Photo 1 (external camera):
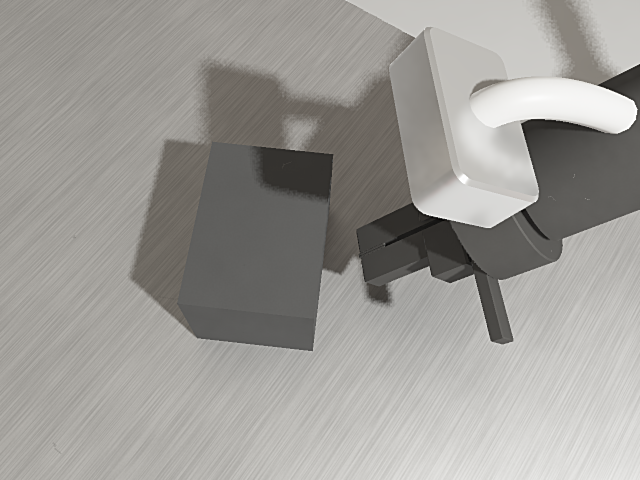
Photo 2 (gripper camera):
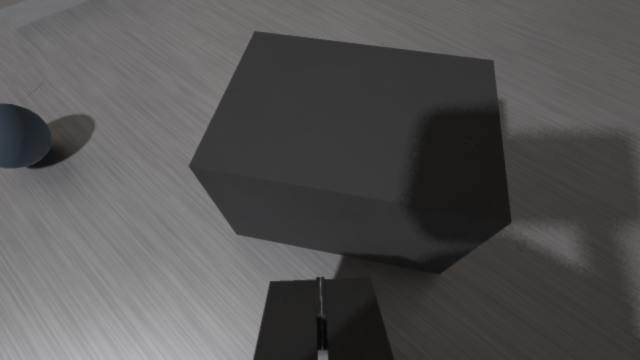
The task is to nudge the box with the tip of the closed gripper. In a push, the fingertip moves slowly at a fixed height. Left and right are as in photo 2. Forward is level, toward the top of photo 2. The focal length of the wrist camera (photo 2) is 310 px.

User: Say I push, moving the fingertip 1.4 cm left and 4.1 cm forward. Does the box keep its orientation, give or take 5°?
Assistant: No.

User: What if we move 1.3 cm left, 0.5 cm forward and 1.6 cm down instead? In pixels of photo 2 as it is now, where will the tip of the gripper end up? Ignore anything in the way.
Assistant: (283, 286)

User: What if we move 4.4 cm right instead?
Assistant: (467, 292)

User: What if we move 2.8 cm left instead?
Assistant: (226, 292)

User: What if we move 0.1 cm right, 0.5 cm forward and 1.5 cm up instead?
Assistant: (325, 262)

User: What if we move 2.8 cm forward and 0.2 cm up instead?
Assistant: (320, 206)

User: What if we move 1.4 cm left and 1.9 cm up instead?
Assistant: (263, 278)
